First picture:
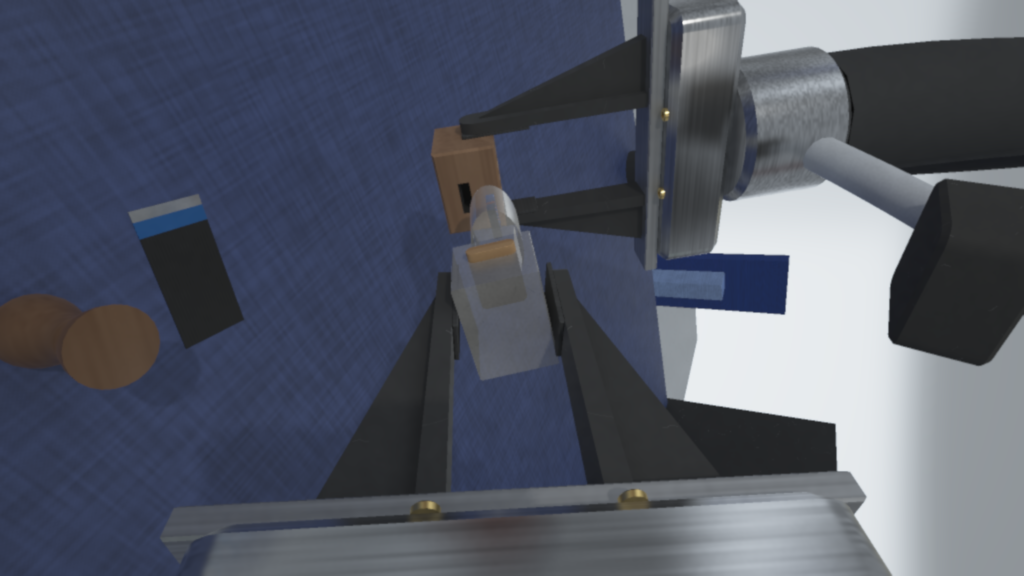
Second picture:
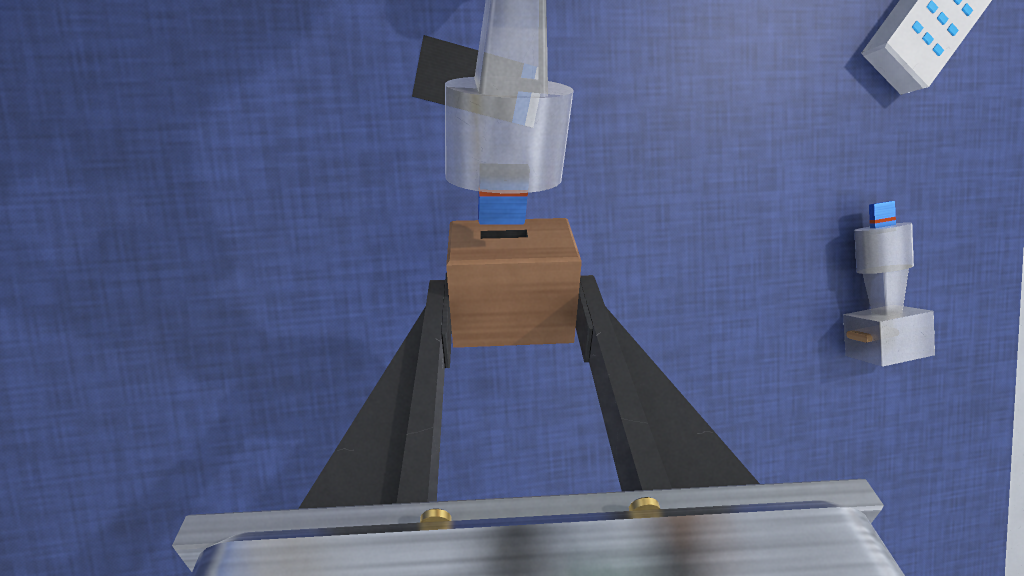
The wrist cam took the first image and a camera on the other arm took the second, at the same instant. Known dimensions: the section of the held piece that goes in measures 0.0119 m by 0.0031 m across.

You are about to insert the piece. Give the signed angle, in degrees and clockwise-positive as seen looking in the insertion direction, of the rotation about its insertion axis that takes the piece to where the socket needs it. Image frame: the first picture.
+4°
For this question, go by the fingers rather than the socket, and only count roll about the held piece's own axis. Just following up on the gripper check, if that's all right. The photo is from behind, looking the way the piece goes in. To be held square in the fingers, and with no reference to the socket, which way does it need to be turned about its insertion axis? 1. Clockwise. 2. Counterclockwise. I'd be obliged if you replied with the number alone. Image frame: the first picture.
1
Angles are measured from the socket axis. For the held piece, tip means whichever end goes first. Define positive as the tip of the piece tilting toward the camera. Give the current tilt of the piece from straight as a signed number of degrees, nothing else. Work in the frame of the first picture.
-4
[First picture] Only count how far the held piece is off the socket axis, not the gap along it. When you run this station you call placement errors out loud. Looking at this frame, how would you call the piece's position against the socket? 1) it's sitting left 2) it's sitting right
2
